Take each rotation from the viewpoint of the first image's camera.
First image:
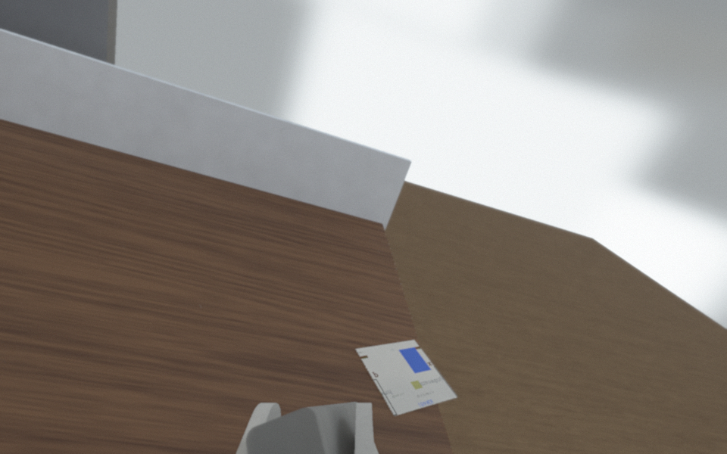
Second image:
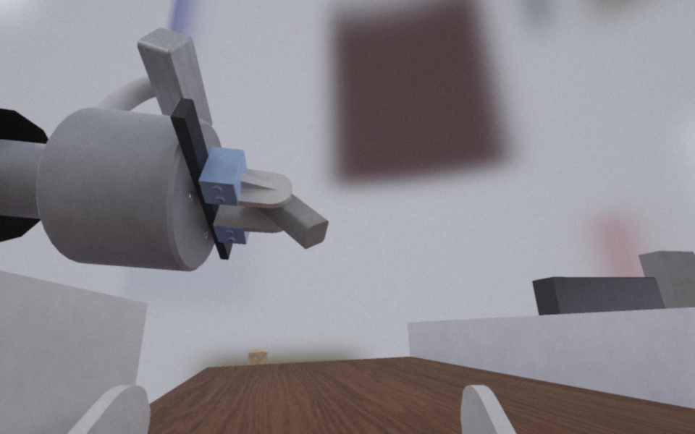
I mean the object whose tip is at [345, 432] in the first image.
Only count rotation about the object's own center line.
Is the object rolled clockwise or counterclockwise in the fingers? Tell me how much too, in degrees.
Counterclockwise, 19 degrees

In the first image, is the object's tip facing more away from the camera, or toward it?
Away
